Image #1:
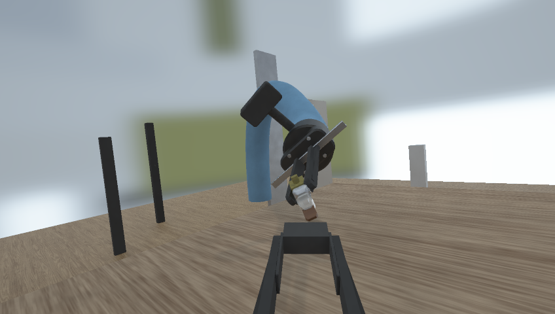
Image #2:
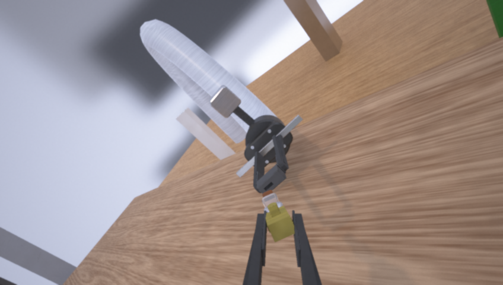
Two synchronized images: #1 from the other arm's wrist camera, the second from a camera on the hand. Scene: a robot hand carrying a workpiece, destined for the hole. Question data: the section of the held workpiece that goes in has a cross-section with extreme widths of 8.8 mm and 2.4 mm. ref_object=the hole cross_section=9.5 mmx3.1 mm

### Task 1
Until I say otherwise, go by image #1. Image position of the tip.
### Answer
[312, 218]
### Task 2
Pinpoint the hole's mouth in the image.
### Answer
[311, 229]
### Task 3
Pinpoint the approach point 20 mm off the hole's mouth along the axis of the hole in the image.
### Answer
[310, 214]
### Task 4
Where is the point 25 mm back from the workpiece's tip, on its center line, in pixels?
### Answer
[305, 202]
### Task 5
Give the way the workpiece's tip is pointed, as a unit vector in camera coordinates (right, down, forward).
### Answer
[0.08, 0.27, -0.96]
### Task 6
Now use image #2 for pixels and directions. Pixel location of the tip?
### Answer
[266, 192]
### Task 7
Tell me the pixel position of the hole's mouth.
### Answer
[268, 186]
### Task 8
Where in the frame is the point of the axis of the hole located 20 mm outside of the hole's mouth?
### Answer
[269, 196]
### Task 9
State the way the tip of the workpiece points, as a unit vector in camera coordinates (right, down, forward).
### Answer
[-0.07, -0.11, 0.99]
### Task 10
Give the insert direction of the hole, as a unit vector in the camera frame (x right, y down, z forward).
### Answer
[0.05, -0.23, 0.97]
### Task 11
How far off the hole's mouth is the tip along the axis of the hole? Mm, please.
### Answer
12 mm
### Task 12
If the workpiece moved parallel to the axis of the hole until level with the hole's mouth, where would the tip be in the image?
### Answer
[266, 186]
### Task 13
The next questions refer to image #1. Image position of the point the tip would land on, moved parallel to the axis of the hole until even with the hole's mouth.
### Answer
[313, 228]
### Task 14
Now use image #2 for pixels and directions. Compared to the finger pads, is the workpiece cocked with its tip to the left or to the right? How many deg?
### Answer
left, 10 degrees
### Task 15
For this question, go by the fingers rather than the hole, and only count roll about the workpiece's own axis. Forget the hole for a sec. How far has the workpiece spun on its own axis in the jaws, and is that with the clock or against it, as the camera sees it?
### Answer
21 degrees against the clock
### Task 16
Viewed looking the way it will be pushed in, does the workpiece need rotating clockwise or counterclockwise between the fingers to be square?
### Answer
clockwise
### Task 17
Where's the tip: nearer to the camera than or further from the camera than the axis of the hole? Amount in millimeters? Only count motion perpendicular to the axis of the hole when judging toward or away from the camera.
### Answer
0 mm
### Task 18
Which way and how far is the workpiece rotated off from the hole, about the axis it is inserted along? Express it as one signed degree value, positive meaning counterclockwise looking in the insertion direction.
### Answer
-21°
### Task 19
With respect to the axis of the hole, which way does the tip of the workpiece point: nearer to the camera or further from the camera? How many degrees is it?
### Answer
further, 7 degrees
